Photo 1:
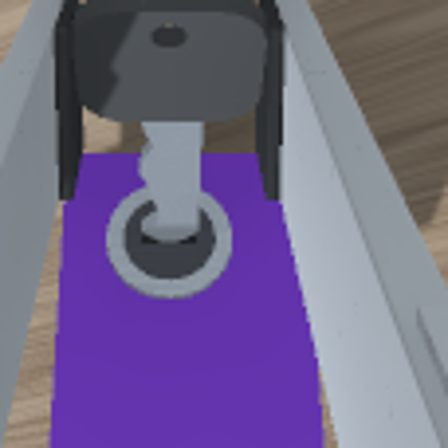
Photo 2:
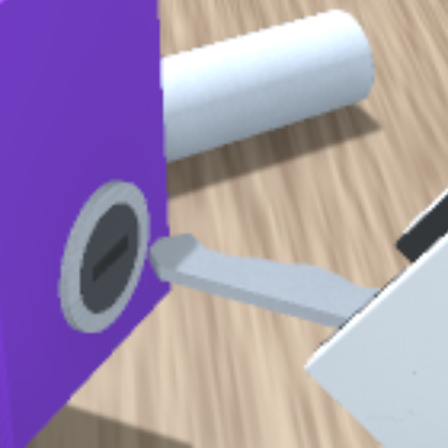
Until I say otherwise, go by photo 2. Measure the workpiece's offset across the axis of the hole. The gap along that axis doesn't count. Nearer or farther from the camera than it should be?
nearer

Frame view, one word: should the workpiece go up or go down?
down
